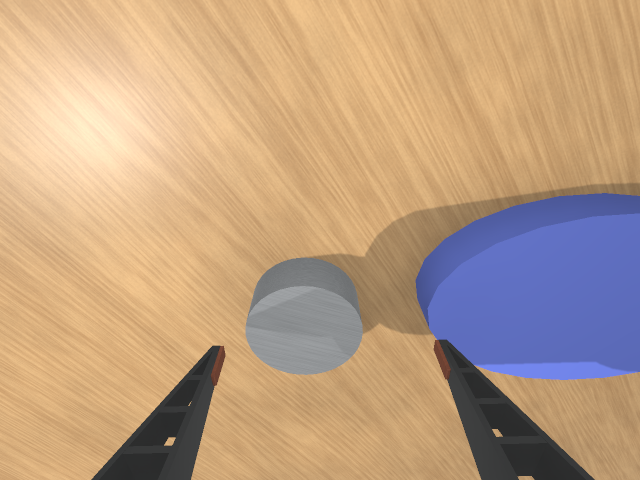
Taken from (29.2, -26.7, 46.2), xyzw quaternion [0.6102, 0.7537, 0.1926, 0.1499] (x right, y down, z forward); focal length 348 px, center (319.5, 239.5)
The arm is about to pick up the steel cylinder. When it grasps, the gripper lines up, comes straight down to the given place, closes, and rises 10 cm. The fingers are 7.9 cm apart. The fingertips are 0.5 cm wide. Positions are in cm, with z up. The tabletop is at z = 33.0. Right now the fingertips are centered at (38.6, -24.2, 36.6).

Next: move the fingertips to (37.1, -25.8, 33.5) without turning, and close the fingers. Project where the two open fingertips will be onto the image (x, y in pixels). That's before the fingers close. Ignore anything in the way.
(206, 265) and (390, 259)

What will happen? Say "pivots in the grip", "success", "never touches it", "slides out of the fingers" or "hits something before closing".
slides out of the fingers

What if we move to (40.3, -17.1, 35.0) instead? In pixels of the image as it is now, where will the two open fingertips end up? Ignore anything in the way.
(384, 371) and (556, 367)

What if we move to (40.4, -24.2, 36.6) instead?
(222, 380) and (419, 375)
